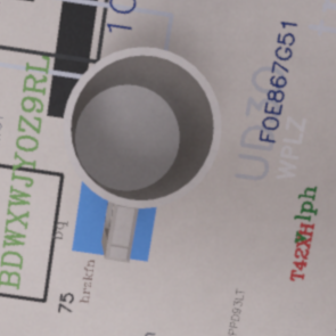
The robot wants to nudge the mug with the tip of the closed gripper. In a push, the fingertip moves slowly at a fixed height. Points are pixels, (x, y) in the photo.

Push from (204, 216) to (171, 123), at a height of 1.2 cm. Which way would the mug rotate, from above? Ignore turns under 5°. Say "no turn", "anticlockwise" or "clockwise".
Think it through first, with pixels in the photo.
In the photo, it goes mostly up.
The center of mass is at (130, 147). Projected to the push's height, it's at (126, 148).
The push's line passes right of the center of mass.
Pushing up, right of the center of mass, turns it counterclockwise.
Answer: anticlockwise
